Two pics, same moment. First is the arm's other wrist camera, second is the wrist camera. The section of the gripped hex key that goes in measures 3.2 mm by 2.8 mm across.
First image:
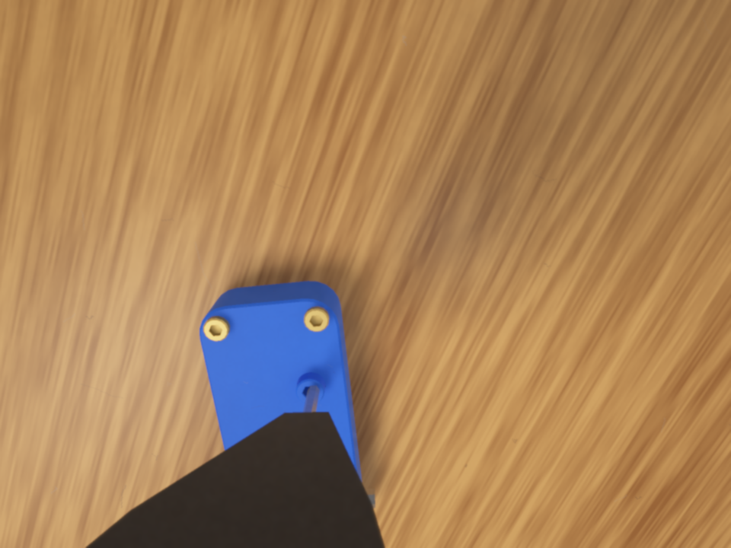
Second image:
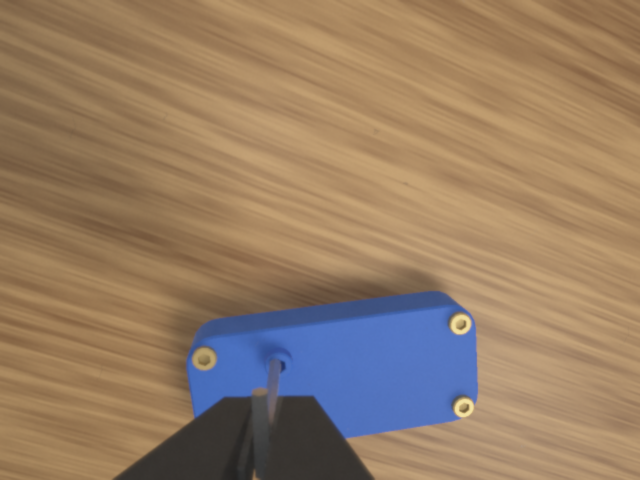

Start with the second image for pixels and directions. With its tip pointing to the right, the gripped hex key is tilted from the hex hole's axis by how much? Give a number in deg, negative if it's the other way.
5
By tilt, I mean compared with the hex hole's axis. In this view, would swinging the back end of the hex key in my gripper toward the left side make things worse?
Yes
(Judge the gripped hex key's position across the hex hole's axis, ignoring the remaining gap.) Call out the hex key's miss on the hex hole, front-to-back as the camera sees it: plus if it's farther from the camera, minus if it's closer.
-1.1 mm
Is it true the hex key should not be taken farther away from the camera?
No
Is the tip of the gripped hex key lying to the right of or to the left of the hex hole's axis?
Left
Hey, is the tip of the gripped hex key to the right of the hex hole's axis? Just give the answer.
No
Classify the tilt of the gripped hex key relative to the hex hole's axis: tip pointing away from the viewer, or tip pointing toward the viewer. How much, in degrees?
0°
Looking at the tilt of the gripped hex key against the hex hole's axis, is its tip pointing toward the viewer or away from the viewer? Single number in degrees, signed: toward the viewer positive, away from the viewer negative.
0
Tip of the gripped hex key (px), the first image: (313, 390)
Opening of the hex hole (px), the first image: (310, 392)
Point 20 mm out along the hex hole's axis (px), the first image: (302, 439)
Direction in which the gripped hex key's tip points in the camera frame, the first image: [-0.01, -0.24, 0.97]
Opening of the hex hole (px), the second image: (278, 366)
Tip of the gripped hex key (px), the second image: (275, 363)
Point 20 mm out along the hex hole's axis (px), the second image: (281, 404)
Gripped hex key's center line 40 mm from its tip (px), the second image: (264, 455)
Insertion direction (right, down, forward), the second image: [-0.13, -0.19, 0.97]
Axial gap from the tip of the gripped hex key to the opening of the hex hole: 0.3 mm
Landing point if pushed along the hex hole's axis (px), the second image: (275, 363)
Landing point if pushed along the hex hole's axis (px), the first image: (313, 389)
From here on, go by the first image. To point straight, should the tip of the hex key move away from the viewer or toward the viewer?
toward
